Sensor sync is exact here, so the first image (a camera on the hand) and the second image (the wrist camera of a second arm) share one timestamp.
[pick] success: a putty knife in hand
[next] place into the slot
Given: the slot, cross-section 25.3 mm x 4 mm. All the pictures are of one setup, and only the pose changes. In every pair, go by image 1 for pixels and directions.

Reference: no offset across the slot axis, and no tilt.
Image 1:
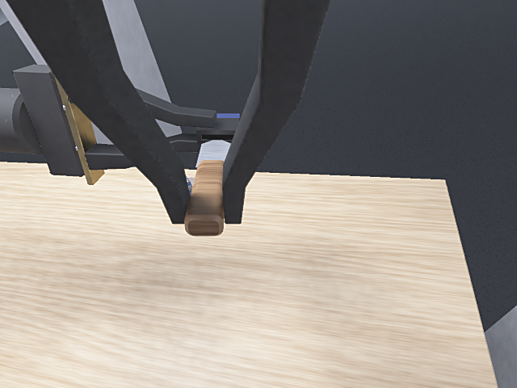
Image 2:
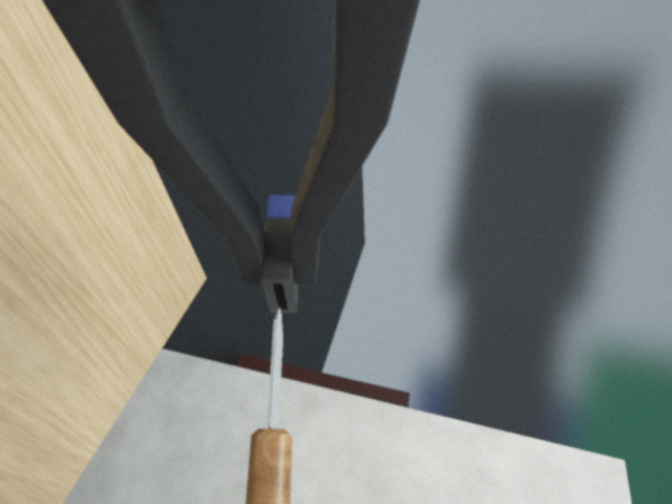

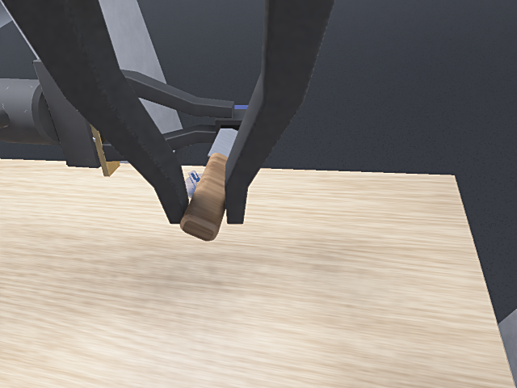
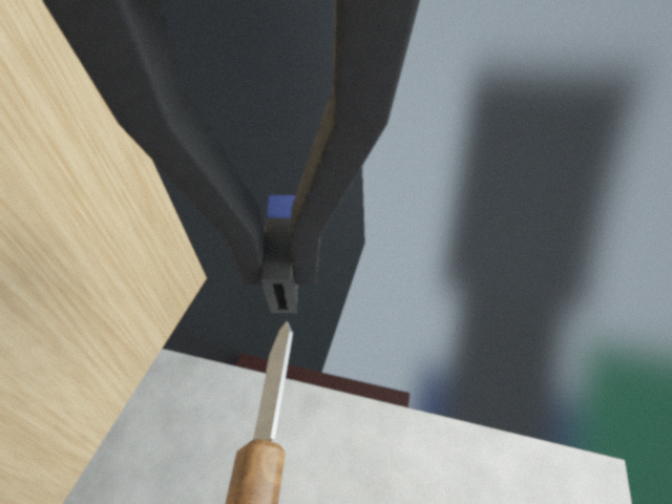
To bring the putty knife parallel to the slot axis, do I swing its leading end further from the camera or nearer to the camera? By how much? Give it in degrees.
6.2° further
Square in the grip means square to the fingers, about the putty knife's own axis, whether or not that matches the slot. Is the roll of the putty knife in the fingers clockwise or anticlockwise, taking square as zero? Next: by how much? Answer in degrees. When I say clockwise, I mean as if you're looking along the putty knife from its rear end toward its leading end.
23.9° clockwise
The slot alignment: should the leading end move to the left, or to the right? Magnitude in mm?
0.1 mm right

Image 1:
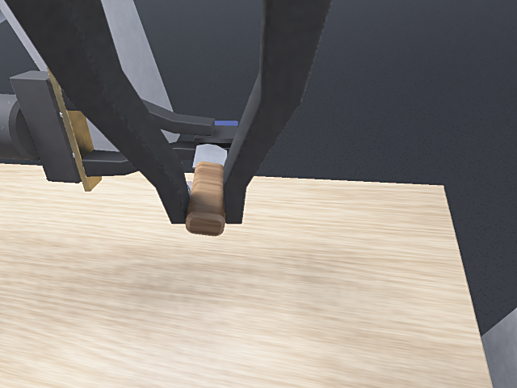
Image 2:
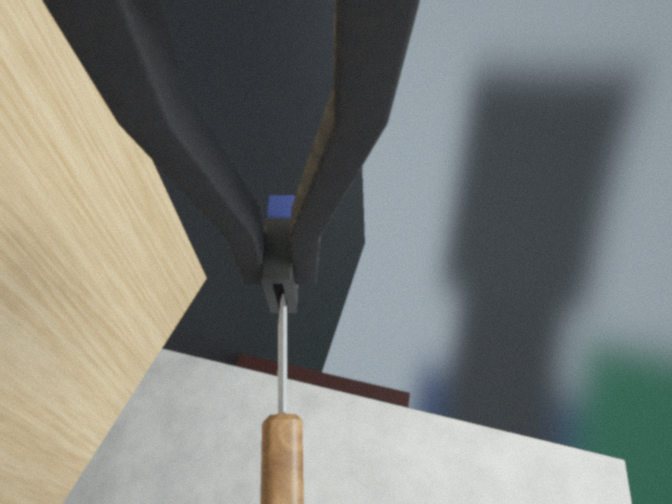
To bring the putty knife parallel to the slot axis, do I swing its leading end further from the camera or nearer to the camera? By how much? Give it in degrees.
2.9° nearer
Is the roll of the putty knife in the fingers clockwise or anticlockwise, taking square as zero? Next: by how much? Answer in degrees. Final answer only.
10.9° clockwise
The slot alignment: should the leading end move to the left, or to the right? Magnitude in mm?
3.1 mm right
